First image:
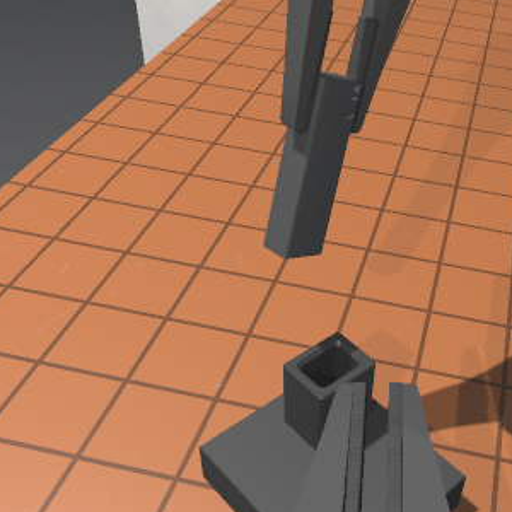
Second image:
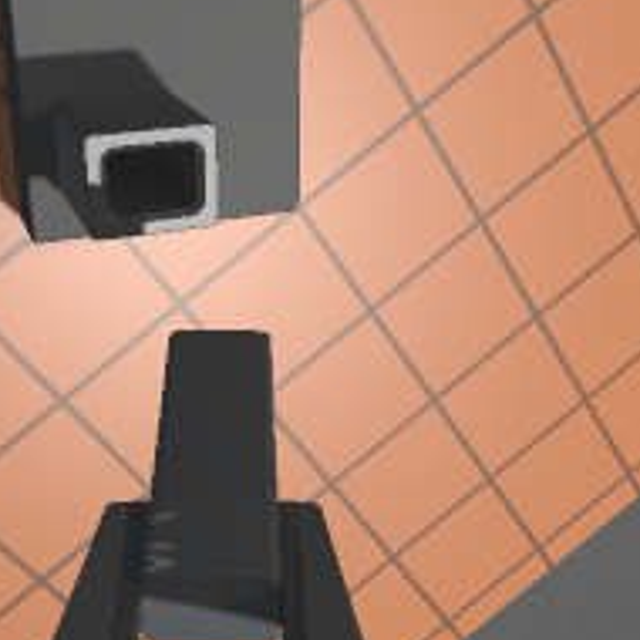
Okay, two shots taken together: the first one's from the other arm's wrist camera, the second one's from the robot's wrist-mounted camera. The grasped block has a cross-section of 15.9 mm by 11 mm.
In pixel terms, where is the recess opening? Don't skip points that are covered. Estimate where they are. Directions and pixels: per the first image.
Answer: (330, 363)
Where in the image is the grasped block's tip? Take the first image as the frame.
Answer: (292, 249)
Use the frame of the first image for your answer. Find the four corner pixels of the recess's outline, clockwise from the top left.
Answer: (298, 365), (337, 341), (361, 361), (322, 386)
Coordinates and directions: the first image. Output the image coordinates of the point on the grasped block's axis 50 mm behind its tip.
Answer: (328, 87)
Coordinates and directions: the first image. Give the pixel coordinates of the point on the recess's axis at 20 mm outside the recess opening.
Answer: (332, 318)
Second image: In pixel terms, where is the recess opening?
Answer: (153, 182)
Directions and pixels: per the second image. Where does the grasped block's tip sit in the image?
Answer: (220, 360)
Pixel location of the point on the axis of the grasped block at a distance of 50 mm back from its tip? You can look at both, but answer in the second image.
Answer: (211, 590)
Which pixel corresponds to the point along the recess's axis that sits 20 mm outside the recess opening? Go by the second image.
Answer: (186, 216)
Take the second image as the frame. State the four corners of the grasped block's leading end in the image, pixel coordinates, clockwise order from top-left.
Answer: (168, 329), (271, 330), (270, 389), (170, 389)
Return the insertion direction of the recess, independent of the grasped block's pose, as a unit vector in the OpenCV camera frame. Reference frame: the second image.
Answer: [-0.33, -0.40, 0.86]
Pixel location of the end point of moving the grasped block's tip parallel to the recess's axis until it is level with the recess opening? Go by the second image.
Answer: (159, 281)
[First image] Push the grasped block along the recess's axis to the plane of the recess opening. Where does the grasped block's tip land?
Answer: (292, 332)
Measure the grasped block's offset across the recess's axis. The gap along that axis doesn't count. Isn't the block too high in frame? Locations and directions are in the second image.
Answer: No
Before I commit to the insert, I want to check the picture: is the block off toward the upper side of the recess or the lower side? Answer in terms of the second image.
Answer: It's off toward the lower side in the picture.
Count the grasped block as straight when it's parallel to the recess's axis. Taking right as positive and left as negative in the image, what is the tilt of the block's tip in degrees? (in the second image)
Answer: 20°
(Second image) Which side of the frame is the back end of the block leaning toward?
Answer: Left
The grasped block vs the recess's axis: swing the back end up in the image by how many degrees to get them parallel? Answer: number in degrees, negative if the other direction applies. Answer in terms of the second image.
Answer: 6
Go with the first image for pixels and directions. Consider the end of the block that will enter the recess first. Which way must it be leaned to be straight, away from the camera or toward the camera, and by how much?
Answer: Away from the camera, 18°
